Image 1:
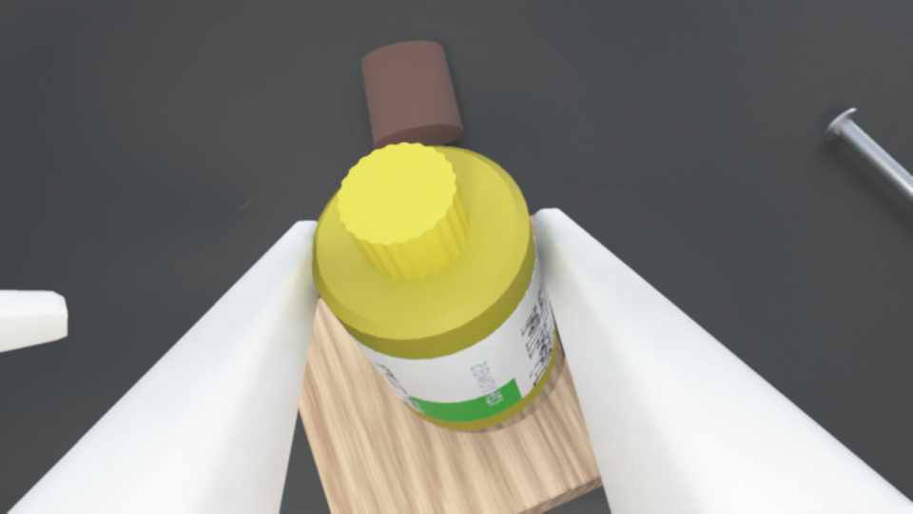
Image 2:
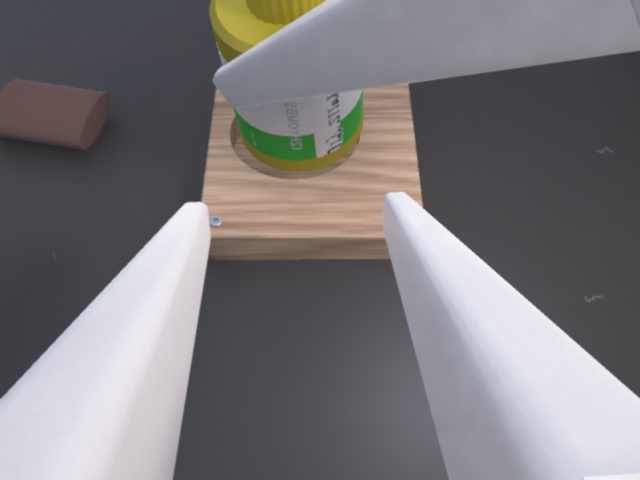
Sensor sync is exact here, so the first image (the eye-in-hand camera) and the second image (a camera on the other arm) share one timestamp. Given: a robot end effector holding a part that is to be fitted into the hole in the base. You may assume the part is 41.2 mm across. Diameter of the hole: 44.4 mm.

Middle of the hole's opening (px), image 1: [474, 345]
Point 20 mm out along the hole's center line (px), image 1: [470, 309]
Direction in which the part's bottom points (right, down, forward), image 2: [0.06, 0.49, 0.87]
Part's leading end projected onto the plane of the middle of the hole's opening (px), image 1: [472, 355]
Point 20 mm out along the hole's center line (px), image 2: [293, 85]
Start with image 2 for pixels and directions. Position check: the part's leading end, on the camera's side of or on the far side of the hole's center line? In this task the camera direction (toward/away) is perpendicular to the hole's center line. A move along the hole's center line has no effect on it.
Camera's side
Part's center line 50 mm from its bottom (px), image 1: [419, 241]
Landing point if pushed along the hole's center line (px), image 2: [302, 133]
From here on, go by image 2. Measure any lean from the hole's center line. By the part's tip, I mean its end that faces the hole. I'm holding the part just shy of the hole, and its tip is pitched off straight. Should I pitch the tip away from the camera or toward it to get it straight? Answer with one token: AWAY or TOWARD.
TOWARD
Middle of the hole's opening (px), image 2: [295, 130]
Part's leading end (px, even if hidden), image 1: [471, 348]
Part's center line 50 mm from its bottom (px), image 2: [285, 8]
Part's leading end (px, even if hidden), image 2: [301, 124]
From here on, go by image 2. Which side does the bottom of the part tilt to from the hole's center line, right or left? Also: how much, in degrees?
Right, 4°
